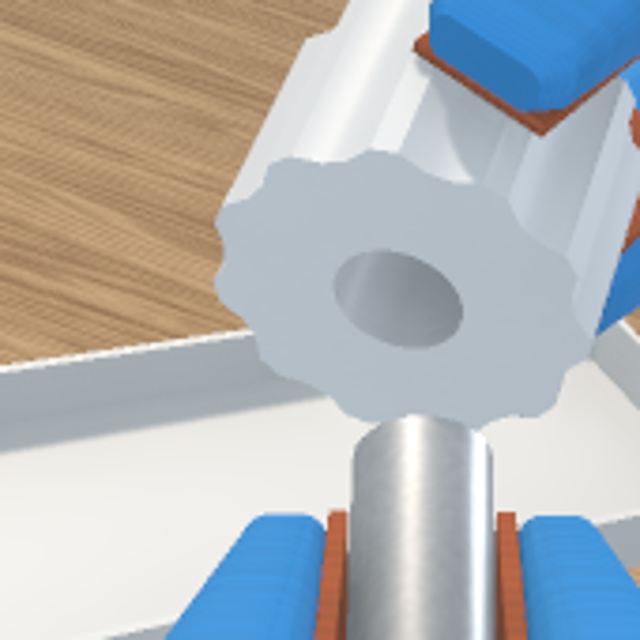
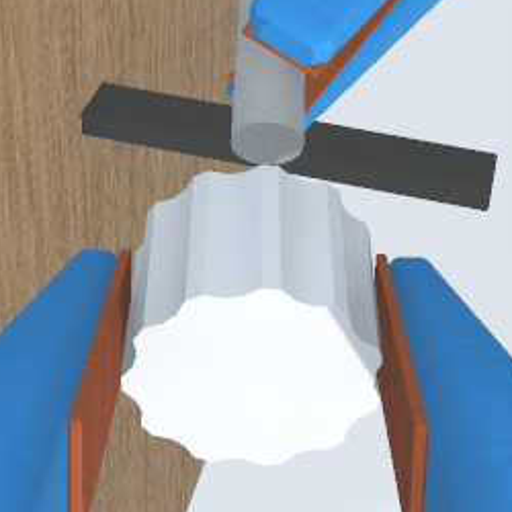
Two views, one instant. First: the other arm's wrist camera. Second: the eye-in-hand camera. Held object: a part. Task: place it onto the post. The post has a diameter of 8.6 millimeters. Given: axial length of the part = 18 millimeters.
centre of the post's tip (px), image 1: (422, 461)
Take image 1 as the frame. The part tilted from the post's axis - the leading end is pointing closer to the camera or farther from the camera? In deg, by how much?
1° closer
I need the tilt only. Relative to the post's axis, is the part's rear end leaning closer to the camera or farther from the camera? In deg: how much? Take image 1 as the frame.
1° farther
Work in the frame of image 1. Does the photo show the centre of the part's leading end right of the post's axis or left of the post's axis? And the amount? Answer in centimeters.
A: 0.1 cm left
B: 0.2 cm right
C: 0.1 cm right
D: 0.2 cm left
D
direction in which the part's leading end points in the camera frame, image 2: [-0.02, -0.56, 0.83]
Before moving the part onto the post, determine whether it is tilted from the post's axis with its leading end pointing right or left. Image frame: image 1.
left
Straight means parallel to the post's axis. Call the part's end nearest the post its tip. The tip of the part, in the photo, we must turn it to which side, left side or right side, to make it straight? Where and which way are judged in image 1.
right
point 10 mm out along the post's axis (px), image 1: (424, 339)
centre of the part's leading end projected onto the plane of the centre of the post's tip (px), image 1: (394, 468)
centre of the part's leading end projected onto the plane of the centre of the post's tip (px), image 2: (258, 151)
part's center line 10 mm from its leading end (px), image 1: (438, 200)
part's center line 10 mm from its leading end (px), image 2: (253, 322)
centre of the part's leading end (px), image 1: (397, 300)
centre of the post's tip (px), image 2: (267, 144)
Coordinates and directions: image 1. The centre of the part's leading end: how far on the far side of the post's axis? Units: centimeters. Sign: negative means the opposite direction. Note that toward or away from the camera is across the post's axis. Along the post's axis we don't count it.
0.1
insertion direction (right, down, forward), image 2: [0.02, -0.76, 0.65]
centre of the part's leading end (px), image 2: (253, 255)
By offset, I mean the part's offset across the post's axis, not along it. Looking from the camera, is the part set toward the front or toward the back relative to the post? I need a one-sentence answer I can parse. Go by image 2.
It is set toward the back.
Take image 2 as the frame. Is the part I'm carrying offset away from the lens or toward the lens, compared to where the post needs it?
It's offset away from the lens.
